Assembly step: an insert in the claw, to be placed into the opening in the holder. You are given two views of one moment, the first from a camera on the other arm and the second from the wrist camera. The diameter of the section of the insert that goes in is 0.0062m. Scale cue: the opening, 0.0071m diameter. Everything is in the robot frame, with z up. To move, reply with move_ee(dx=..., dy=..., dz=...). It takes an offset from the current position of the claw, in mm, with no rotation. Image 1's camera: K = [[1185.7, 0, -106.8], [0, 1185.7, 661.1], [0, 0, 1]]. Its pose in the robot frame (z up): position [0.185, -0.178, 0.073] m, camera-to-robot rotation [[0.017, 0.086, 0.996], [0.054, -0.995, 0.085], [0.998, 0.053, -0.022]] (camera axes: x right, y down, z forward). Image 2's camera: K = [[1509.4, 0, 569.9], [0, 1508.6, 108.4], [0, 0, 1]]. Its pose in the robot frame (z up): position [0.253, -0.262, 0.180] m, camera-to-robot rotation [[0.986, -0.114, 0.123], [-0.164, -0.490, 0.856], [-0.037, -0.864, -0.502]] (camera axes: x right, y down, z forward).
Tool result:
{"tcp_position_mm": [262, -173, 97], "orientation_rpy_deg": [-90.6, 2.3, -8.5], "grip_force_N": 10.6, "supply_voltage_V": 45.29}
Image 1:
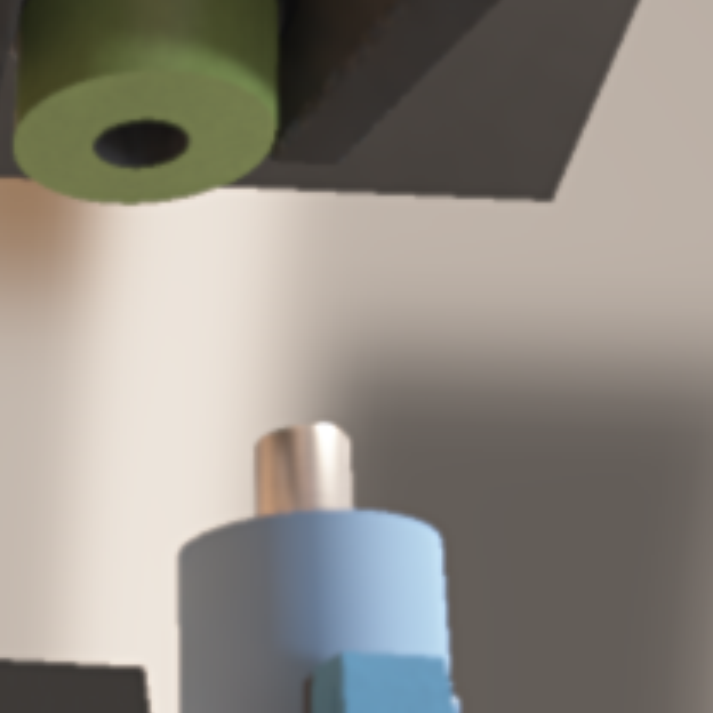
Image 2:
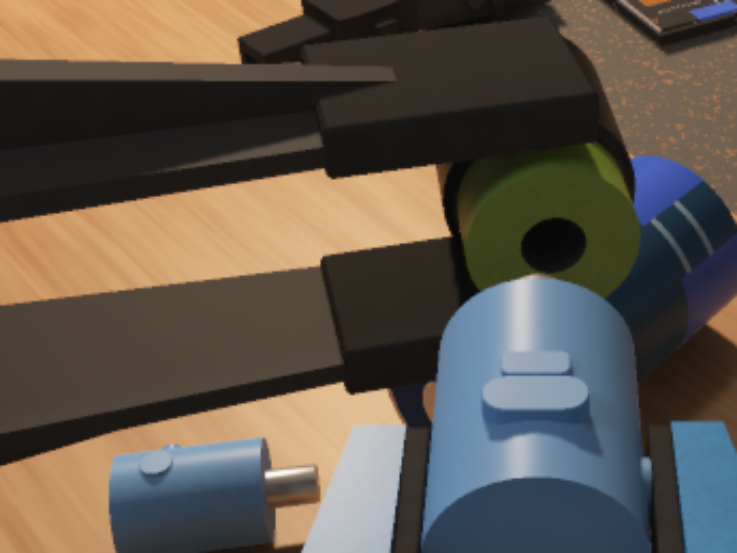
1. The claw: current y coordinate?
-173

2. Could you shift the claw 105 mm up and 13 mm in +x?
move_ee(dx=13, dy=0, dz=105)

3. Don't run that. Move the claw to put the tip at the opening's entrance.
move_ee(dx=5, dy=23, dz=-11)
